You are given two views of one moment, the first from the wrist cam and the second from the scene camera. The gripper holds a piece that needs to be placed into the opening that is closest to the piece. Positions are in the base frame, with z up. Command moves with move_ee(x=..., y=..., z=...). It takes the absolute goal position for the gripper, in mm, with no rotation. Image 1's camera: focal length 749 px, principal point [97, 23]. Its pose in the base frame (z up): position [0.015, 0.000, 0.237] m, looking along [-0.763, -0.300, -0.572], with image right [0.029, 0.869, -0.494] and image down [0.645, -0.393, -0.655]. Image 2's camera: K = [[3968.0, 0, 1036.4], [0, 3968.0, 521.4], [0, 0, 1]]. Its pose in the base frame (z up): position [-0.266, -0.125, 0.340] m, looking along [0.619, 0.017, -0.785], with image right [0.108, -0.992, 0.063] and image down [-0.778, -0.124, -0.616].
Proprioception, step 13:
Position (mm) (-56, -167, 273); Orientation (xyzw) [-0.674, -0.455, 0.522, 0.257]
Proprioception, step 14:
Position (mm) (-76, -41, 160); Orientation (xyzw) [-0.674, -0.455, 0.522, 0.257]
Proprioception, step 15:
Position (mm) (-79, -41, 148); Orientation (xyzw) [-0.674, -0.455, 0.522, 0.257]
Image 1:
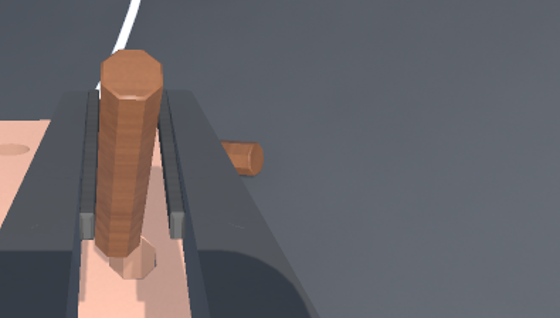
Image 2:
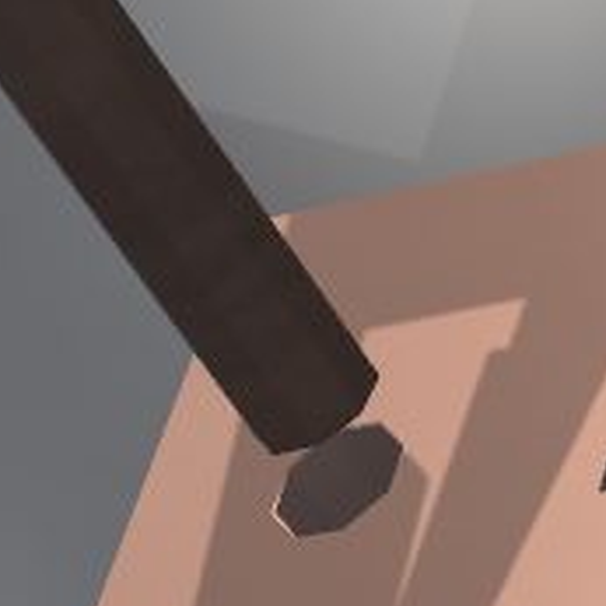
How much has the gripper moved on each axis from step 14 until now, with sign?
(-3, 0, -12)
